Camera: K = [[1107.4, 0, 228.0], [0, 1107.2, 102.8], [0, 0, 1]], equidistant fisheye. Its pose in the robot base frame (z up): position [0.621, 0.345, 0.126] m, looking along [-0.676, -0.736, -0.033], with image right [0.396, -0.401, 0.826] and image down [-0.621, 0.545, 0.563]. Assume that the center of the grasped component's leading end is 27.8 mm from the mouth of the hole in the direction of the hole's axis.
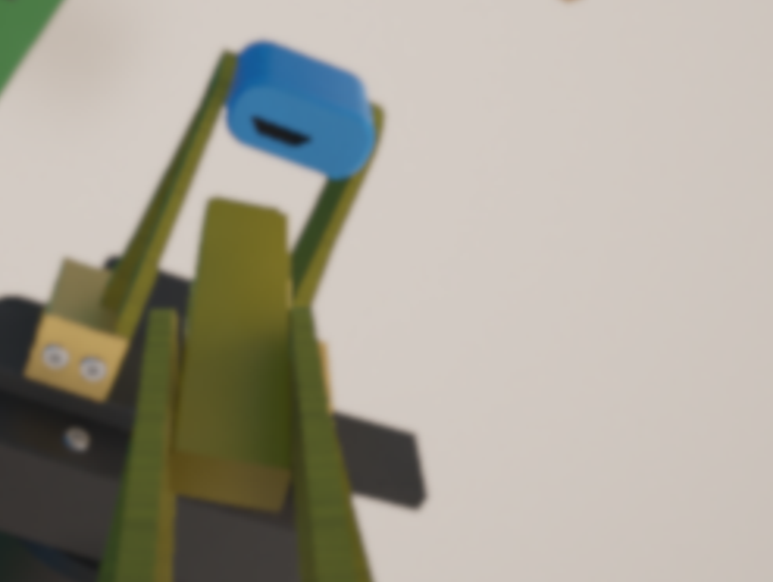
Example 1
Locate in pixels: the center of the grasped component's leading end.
(245, 207)

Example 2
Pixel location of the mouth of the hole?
(279, 133)

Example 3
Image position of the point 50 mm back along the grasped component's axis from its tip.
(232, 400)

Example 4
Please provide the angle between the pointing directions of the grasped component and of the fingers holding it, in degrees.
4°

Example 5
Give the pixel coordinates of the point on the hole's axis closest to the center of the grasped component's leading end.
(279, 217)

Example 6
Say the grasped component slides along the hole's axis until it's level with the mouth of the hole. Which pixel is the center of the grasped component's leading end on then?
(250, 124)

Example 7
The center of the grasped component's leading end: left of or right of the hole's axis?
Left

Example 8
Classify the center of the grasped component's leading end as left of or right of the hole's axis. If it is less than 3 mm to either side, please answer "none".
Left

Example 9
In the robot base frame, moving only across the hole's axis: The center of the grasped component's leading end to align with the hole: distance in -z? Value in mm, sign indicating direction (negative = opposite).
-5.2

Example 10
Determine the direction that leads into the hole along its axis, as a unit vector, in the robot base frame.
[-0.31, -0.92, -0.24]

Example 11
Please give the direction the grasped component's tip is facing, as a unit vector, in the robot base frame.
[-0.39, -0.90, -0.20]

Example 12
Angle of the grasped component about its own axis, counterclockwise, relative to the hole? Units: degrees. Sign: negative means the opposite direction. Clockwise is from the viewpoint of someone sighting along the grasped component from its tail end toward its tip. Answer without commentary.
11

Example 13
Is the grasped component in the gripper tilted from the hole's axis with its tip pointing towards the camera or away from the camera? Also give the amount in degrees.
Away, 5°

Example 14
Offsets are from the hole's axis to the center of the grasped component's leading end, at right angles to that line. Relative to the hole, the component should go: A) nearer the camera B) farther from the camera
B

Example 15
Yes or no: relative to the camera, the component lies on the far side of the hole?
No

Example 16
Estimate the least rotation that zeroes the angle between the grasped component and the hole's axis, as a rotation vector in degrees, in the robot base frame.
[2, -2, 4]

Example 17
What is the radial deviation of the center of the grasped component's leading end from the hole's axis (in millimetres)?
5.5 mm
